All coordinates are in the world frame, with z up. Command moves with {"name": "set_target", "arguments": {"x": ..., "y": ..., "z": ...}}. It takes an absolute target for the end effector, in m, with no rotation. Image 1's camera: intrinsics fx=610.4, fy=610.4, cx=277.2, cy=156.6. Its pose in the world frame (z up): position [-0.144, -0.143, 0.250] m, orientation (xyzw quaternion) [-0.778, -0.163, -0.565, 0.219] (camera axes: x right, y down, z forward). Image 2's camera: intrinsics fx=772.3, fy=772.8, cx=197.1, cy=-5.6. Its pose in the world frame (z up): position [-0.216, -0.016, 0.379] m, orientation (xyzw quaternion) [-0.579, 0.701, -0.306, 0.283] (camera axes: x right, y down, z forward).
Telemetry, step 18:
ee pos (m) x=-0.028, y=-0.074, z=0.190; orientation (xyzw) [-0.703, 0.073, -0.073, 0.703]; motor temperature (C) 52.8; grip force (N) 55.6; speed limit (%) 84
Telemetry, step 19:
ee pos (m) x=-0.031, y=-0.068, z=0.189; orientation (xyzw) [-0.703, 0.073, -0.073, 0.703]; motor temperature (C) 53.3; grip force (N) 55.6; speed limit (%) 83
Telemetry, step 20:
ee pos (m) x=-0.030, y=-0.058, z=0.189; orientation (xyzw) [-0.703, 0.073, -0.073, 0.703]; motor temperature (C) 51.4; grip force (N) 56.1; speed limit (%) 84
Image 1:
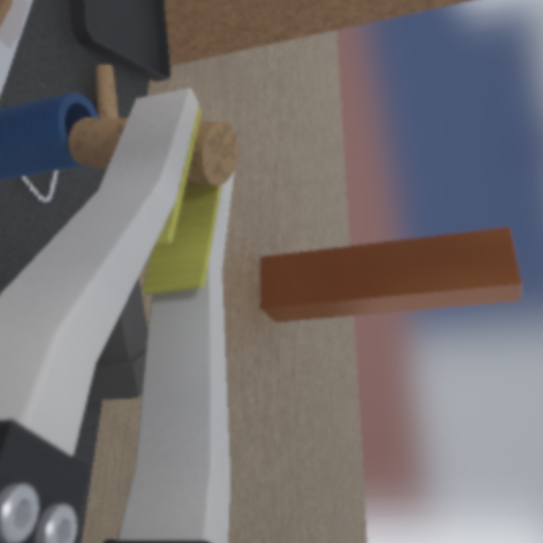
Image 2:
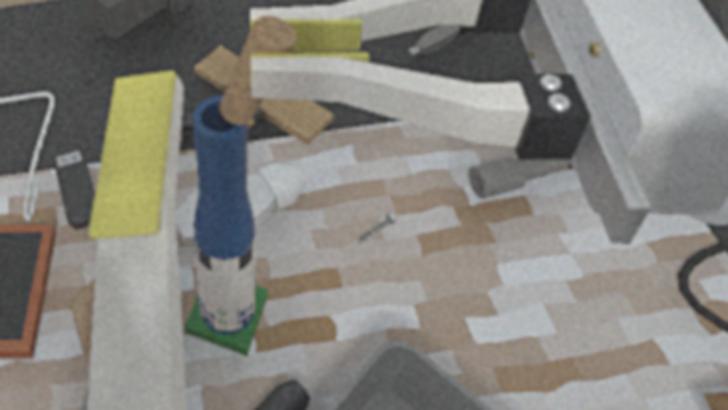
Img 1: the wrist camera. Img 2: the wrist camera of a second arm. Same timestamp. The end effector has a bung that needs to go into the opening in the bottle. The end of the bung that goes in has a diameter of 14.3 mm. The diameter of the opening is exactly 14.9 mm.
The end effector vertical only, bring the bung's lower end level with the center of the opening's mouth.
{"name": "set_target", "arguments": {"x": -0.030, "y": -0.058, "z": 0.185}}
